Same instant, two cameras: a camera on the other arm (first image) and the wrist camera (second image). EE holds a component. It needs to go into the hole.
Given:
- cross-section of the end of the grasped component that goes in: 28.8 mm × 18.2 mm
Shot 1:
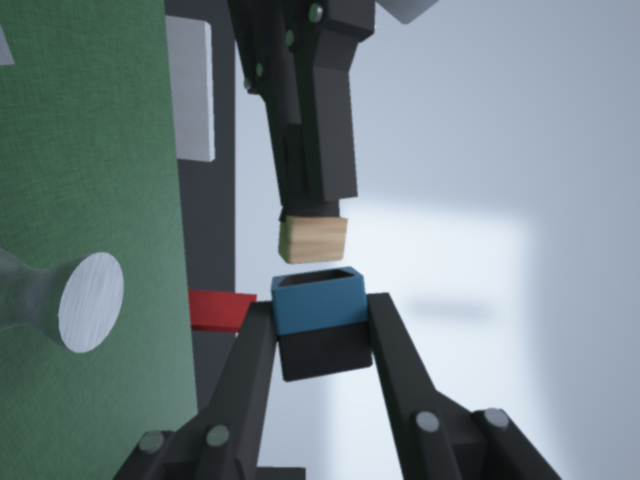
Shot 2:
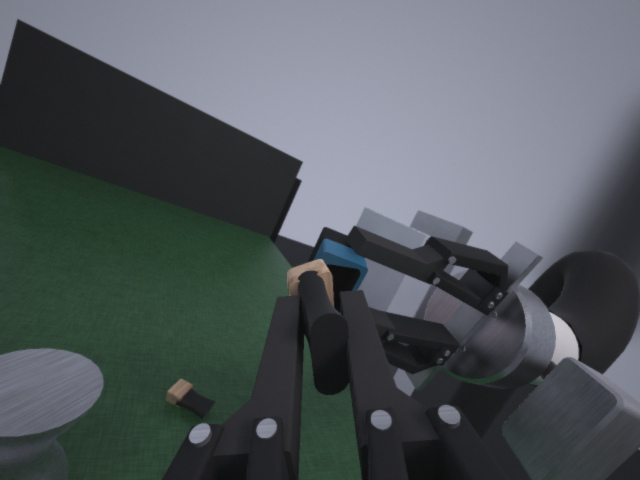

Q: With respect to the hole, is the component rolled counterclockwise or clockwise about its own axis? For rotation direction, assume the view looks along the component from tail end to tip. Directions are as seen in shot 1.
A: Counterclockwise
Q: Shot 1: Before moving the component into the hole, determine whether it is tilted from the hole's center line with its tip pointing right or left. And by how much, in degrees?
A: 12 deg left
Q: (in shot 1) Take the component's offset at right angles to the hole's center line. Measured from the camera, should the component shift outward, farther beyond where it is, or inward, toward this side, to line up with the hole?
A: Inward
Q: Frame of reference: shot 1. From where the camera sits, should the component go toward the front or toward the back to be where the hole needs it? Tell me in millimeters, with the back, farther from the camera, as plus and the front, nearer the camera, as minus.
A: -13 mm
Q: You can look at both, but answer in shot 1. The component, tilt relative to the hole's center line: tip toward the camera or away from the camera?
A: Away
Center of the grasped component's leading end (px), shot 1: [307, 257]
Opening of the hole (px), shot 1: [314, 276]
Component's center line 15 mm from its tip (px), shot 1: [310, 223]
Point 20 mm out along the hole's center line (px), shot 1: [308, 227]
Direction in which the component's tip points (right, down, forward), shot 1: [-0.10, 0.98, 0.20]
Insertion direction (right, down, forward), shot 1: [0.12, 0.99, 0.10]
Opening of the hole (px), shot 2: [332, 288]
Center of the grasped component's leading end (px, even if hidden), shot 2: [306, 287]
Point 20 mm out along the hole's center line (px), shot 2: [333, 312]
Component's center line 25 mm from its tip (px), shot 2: [315, 312]
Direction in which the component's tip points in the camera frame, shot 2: [-0.19, -0.25, 0.95]
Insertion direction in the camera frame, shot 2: [0.01, -0.39, 0.92]
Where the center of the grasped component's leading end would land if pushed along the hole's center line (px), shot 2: [307, 281]
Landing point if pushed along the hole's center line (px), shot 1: [309, 271]
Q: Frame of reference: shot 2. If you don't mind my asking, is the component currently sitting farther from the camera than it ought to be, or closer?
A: closer
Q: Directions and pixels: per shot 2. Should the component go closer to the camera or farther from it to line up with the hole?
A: Farther
